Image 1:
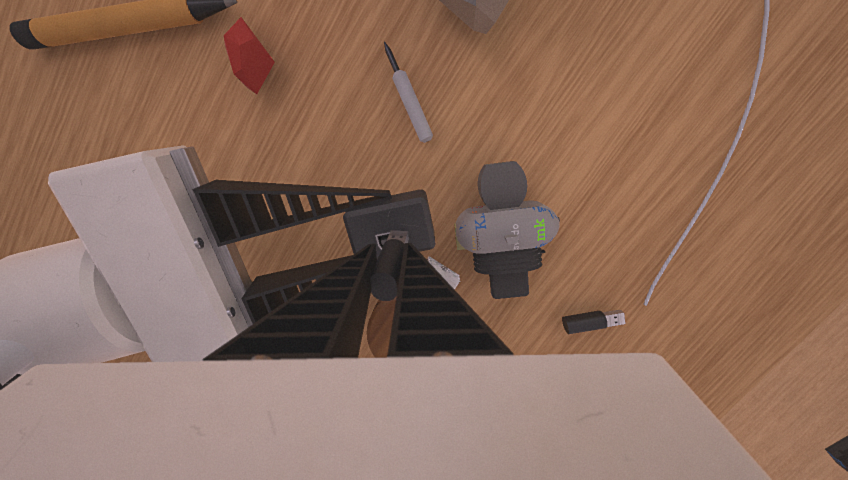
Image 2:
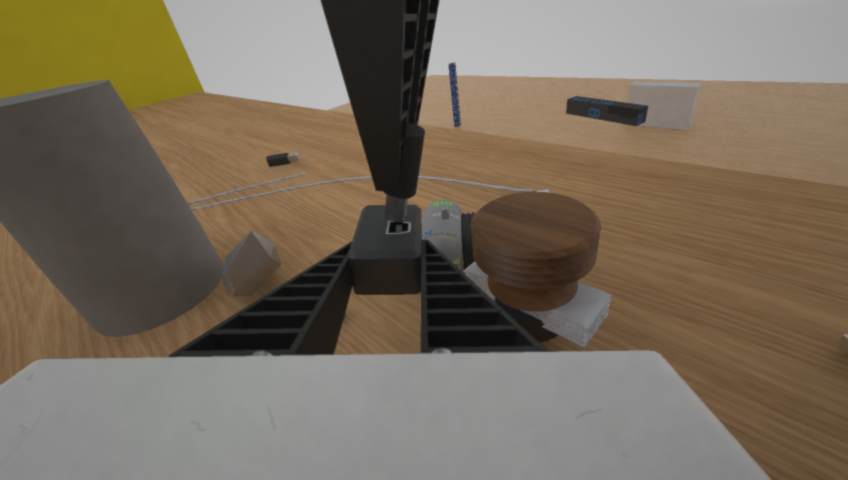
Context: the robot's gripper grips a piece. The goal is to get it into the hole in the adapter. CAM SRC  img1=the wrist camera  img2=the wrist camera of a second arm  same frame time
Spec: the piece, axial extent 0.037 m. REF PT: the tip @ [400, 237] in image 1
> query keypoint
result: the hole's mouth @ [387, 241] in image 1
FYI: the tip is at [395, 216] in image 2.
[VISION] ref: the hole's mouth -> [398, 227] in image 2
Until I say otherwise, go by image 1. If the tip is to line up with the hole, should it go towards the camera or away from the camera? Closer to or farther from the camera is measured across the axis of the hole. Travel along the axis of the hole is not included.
Away
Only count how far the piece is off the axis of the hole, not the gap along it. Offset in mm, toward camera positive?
4.1 mm
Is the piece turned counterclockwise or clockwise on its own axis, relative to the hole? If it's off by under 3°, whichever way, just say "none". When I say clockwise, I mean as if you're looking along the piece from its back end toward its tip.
Clockwise
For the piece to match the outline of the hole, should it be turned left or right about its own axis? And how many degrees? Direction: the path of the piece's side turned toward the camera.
Left, 10°
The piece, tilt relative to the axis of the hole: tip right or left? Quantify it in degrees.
Right, 4°
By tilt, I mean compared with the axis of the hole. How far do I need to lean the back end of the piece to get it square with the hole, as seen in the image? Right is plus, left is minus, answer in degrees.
4°
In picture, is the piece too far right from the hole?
Yes
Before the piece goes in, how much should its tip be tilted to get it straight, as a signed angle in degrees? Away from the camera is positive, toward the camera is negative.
+12°
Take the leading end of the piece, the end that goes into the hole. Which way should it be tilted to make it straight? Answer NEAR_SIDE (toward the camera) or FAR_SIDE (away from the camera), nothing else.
FAR_SIDE
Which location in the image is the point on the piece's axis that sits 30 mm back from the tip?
[386, 276]
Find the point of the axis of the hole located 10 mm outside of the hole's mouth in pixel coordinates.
[385, 250]
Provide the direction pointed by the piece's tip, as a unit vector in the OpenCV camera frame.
[0.11, -0.51, 0.85]
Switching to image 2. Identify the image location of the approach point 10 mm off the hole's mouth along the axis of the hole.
[397, 203]
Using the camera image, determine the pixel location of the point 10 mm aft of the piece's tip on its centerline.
[398, 195]
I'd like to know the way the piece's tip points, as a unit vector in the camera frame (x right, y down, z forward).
[-0.14, 0.75, 0.65]
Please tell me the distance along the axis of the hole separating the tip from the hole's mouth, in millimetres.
1.5 mm
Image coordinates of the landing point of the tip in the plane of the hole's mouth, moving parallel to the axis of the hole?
[395, 219]
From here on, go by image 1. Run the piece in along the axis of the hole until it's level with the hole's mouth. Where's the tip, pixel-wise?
[400, 236]
